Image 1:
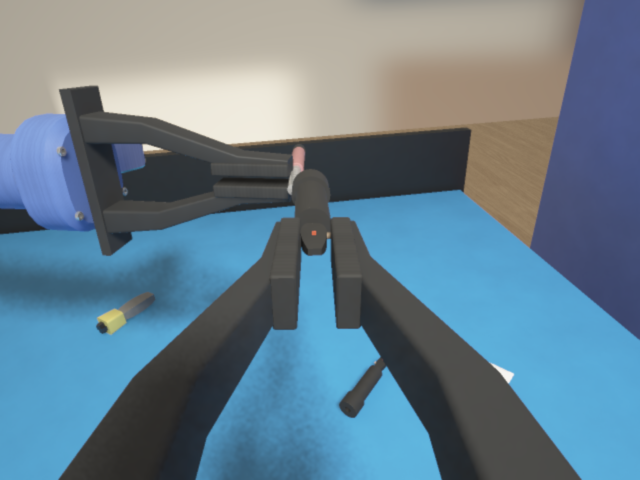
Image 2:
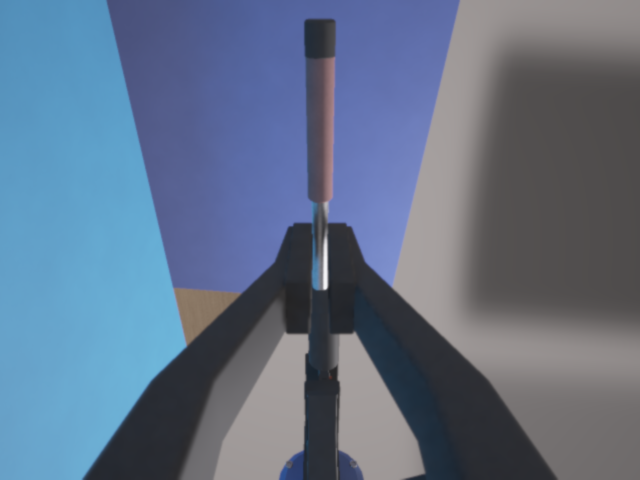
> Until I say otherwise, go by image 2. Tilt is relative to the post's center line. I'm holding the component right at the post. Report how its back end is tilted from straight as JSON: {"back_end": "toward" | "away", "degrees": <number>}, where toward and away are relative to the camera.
{"back_end": "away", "degrees": 2}
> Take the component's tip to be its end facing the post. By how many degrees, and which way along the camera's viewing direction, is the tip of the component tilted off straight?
2° toward the camera
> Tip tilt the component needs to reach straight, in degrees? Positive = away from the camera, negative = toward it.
+2°
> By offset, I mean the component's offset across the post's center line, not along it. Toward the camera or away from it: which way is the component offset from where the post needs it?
Away
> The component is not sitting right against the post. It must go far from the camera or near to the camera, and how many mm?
Near to the camera, by 8.2 mm.
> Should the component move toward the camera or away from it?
toward
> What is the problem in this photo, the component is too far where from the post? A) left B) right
B
